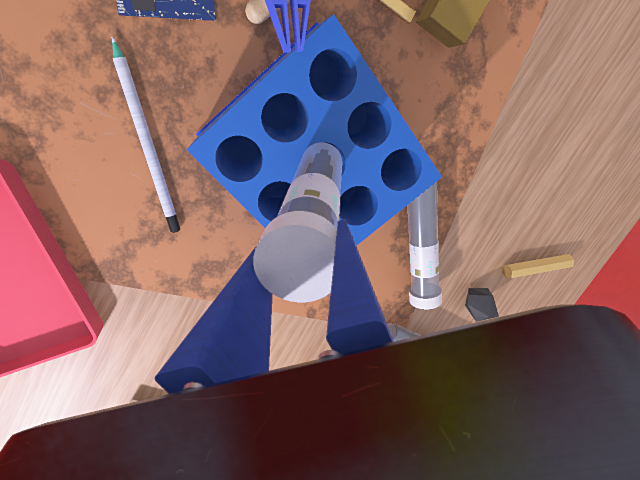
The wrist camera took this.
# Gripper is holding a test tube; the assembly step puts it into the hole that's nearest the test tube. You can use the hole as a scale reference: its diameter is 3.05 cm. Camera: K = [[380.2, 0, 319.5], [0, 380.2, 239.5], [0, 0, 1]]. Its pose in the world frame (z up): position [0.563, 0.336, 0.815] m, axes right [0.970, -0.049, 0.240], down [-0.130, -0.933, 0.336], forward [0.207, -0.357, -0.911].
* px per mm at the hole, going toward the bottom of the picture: 1.5
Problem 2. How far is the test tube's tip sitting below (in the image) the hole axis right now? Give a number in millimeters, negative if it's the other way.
-2.8
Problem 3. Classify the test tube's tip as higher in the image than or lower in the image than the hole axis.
higher
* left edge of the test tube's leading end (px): (303, 162)
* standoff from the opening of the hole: 4.8 mm
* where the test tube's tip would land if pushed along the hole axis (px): (320, 161)
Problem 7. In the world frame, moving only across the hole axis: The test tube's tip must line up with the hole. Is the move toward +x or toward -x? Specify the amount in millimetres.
+x, 1.9 mm
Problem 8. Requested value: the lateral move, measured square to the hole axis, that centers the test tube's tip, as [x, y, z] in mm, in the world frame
[1.9, -2.9, 0.0]
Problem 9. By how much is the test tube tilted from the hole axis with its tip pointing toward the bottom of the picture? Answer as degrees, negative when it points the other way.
-4
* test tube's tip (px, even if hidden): (322, 162)
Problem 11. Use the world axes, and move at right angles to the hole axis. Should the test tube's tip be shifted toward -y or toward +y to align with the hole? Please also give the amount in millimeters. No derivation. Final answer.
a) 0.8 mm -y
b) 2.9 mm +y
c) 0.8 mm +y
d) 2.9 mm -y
d
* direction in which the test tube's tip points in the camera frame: [0.07, -0.46, 0.88]
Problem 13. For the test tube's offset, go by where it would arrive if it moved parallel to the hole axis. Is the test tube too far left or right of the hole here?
left
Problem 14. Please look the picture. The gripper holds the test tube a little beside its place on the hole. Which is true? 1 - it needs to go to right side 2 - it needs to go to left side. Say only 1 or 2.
1
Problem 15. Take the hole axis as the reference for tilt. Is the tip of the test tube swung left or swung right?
It's swung right.
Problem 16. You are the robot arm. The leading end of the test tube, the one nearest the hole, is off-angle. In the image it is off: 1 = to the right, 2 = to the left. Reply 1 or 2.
1
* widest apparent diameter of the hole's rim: 45 px
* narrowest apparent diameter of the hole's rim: 43 px
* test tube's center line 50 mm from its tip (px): (316, 188)
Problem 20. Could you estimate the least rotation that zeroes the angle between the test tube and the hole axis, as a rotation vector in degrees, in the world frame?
[-3, 14, 1]
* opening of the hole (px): (323, 165)
